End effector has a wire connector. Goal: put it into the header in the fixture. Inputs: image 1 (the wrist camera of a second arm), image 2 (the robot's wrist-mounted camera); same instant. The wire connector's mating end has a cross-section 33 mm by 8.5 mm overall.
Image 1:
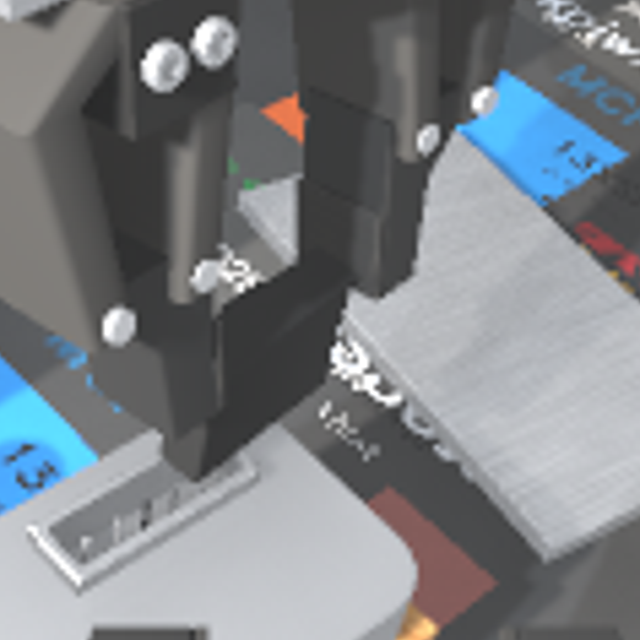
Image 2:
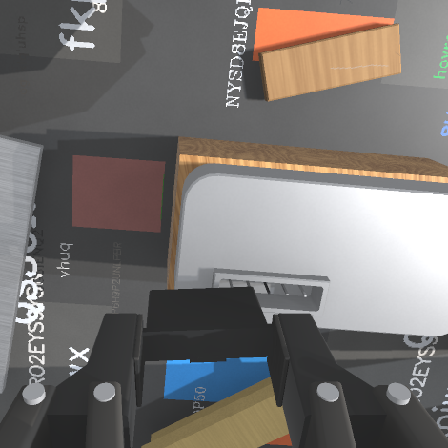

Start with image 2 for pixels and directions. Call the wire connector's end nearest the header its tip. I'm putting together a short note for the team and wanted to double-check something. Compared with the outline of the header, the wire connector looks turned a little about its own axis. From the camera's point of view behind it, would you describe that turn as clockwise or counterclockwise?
Counterclockwise
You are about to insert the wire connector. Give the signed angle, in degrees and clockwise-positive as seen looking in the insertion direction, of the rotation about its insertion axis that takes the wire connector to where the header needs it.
+7°
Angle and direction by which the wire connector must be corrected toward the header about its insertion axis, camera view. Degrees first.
7° clockwise
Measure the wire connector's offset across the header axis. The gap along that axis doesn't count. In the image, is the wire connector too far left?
Yes
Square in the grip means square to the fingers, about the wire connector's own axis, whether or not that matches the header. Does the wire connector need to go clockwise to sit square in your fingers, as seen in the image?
Yes
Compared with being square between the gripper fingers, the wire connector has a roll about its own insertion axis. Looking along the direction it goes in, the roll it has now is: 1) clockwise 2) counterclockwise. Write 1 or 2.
2
